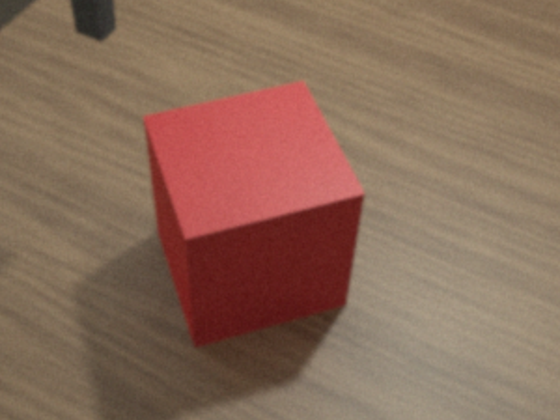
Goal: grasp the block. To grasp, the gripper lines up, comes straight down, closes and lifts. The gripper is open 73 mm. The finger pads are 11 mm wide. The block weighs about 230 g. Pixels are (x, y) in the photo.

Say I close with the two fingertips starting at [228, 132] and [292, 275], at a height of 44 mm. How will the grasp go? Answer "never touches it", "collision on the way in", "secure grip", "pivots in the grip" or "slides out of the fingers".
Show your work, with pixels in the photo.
Way in: clear.
The fingers overlap it by 25 mm from their tips.
Width at the pads: 58 mm
Once gripped, the pads press on it head-on.
Weight: about 230 g
Center of mass: [249, 214], 3 mm horizontally from the middle of where it's gripped
The pads can hold that.
Answer: secure grip
